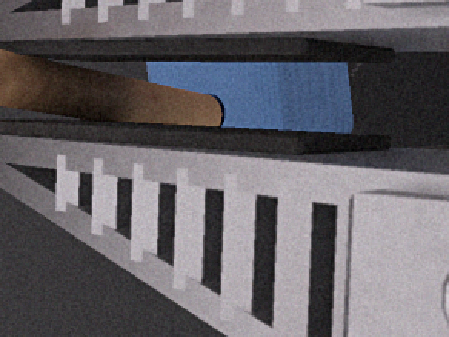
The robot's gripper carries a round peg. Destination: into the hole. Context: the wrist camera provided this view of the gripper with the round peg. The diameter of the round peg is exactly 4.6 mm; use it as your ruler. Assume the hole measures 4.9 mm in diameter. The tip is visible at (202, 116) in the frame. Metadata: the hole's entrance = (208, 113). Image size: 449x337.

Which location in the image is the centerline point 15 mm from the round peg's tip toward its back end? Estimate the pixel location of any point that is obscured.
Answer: (115, 99)
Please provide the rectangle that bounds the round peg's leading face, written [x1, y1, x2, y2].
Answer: [184, 94, 221, 138]
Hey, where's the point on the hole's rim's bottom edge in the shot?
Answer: (208, 133)
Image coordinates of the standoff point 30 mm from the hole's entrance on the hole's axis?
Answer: (42, 113)
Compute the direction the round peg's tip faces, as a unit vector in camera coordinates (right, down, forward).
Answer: [0.66, 0.09, 0.74]
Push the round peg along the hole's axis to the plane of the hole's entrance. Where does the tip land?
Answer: (269, 116)
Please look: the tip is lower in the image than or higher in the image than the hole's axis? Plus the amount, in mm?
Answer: Lower, 0.3 mm
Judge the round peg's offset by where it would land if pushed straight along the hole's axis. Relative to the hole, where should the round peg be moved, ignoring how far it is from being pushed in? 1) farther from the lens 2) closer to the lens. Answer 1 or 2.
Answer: 1
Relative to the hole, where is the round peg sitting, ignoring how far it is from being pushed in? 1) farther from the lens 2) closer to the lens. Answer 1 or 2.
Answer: 2
